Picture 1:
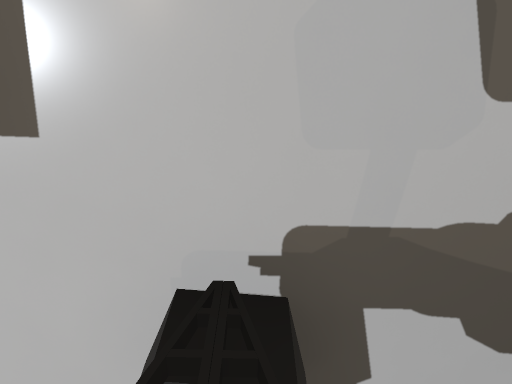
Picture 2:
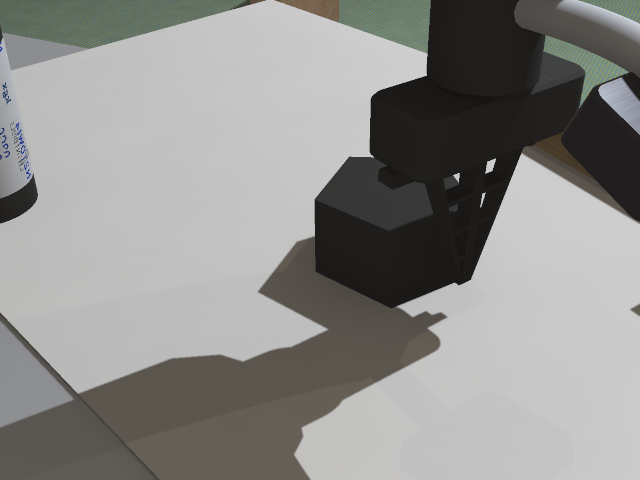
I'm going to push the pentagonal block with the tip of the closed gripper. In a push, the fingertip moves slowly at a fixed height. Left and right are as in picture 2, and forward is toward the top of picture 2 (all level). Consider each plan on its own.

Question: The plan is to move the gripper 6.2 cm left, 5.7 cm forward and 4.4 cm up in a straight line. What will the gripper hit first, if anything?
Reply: The pentagonal block

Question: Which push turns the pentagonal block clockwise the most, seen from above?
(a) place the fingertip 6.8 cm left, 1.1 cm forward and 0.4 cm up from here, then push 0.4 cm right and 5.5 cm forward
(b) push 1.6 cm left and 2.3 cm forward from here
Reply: (a)

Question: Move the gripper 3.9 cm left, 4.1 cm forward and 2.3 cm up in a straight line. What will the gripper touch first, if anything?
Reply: The pentagonal block

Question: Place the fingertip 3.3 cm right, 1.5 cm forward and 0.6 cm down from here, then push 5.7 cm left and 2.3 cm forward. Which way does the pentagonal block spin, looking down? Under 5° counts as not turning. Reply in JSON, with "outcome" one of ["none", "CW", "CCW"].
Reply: {"outcome": "none"}

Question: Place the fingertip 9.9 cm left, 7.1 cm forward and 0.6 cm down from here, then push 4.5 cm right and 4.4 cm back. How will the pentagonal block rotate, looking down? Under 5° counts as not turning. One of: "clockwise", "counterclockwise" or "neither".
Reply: counterclockwise

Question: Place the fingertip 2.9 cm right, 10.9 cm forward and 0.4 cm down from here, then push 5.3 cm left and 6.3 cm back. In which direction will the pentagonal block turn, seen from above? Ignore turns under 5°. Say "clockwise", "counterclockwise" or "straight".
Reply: straight

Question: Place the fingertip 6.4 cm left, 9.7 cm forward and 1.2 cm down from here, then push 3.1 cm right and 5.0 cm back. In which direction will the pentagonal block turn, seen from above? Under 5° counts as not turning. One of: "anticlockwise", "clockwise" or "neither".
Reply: neither

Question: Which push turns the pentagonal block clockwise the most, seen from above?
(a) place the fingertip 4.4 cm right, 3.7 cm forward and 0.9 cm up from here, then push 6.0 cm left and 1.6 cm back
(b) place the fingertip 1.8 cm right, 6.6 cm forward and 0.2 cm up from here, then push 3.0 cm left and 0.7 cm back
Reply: (a)
